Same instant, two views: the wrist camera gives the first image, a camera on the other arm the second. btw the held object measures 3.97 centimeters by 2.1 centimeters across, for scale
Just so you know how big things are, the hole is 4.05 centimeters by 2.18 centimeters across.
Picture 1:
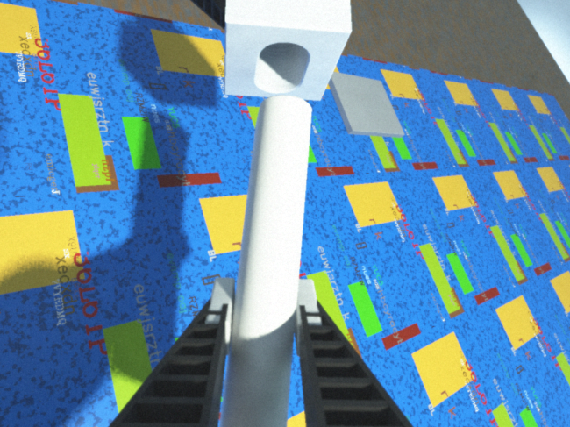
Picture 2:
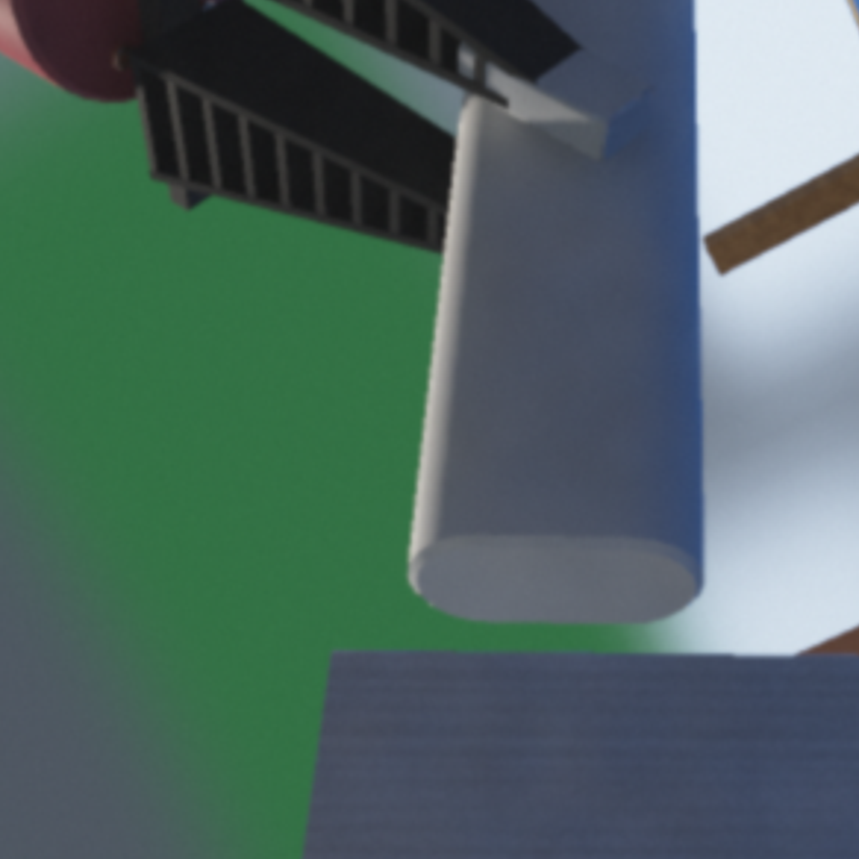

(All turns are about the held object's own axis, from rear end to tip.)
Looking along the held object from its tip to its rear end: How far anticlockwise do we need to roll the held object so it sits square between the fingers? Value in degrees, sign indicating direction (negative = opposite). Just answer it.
-5.8
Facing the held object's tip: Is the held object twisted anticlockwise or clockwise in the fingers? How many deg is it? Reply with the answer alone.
5.8 degrees anticlockwise
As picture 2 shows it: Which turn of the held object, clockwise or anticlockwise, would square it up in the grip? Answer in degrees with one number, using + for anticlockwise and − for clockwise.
-5.8
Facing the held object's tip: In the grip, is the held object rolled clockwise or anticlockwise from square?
anticlockwise
